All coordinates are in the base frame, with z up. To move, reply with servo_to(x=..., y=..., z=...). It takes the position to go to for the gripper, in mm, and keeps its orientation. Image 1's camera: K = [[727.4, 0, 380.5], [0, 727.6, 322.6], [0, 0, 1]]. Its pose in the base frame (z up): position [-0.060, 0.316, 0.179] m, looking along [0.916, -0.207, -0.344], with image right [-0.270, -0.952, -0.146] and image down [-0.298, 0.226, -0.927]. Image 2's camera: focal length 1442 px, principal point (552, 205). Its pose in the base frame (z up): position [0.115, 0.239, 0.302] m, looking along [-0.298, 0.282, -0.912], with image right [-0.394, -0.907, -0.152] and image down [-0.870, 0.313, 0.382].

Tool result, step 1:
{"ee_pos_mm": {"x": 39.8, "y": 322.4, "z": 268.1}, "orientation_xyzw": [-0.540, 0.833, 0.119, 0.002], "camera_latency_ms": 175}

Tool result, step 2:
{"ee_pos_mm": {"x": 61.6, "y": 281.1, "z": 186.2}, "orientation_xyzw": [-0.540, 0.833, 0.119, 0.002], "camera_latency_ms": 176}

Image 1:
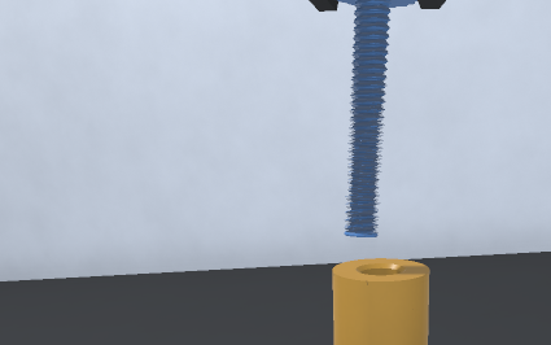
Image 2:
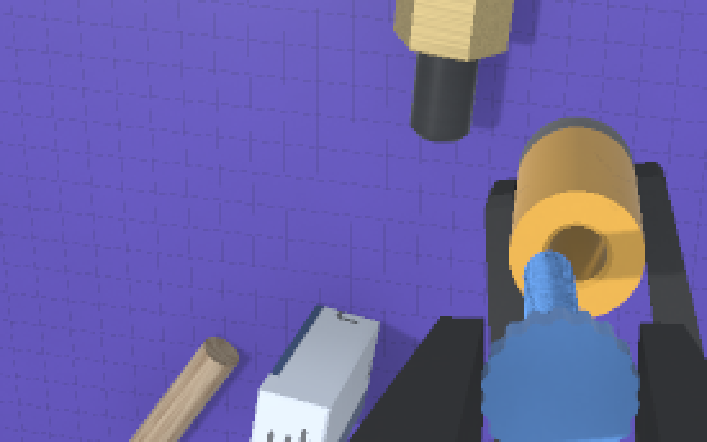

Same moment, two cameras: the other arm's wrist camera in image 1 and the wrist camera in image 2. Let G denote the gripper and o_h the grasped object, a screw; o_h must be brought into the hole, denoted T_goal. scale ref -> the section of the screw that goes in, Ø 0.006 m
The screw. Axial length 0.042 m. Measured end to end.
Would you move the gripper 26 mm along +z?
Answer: servo_to(x=61.6, y=281.1, z=212.2)
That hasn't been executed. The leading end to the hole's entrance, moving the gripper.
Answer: servo_to(x=60.3, y=278.8, z=180.1)
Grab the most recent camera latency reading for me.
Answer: 176 ms
